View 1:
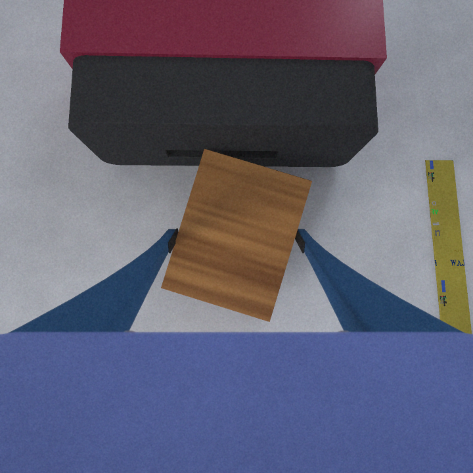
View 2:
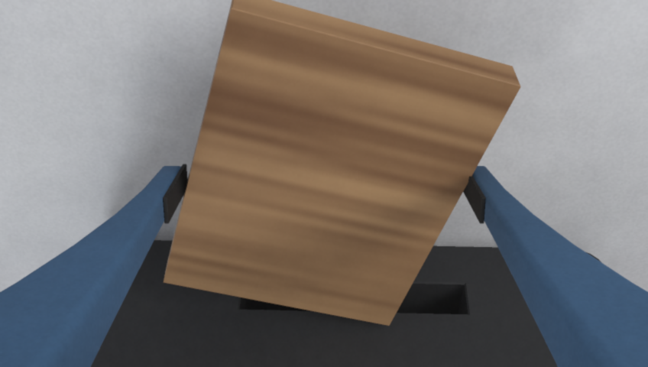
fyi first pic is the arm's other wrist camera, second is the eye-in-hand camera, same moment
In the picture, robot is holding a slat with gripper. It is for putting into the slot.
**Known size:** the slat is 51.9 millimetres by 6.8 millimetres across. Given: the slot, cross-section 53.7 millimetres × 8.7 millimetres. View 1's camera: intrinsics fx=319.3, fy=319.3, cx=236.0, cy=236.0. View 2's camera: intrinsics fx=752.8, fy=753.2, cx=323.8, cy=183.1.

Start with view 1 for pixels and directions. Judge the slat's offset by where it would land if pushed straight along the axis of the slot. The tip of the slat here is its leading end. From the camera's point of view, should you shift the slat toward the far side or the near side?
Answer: The far side

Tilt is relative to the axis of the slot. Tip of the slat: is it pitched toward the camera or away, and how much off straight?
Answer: Toward, 6°

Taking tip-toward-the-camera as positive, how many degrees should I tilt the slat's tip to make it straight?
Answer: -6 degrees

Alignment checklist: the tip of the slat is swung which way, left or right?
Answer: right

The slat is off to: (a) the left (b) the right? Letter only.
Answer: b

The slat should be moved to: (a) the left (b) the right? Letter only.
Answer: a

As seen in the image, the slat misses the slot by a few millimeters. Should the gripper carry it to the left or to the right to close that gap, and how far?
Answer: To the left, 17 mm
